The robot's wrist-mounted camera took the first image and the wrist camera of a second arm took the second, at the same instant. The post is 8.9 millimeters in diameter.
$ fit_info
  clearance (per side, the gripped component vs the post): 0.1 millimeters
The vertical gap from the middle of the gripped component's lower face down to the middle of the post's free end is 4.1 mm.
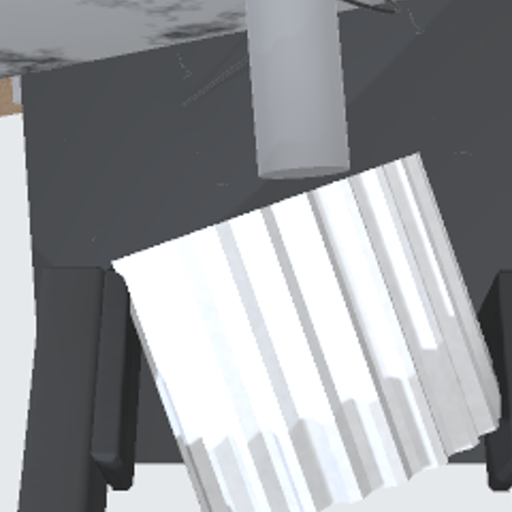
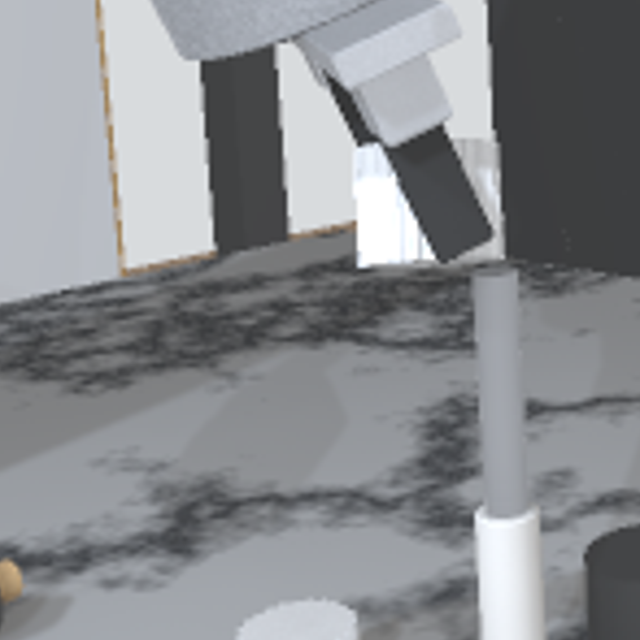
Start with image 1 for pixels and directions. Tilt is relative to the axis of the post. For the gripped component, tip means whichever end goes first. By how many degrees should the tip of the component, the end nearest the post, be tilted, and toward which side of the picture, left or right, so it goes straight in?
15° to the right

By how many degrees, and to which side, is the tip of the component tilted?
15° to the left

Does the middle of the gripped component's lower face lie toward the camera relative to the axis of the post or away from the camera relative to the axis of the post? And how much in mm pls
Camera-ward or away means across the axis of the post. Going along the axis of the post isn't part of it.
Toward, 13 mm

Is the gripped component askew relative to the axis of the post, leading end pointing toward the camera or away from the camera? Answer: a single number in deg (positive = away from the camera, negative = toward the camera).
-5

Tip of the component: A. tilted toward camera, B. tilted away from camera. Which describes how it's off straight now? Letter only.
A

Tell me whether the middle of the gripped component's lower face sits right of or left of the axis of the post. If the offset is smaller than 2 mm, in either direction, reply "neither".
Left

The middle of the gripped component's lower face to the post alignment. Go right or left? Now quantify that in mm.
Right, 4 mm

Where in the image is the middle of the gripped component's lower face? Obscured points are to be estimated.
(265, 207)

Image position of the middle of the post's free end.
(304, 172)

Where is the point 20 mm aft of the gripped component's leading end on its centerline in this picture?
(344, 428)

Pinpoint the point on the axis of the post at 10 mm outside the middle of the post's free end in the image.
(312, 275)

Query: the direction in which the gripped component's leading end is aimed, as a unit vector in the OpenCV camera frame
[-0.34, -0.94, -0.03]

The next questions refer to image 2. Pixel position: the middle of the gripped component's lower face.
(432, 263)

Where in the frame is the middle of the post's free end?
(494, 271)

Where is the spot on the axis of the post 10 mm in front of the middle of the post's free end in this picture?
(492, 222)

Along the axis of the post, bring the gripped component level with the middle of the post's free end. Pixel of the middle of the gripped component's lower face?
(433, 284)

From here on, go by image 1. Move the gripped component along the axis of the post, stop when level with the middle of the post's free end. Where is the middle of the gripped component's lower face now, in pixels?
(261, 158)
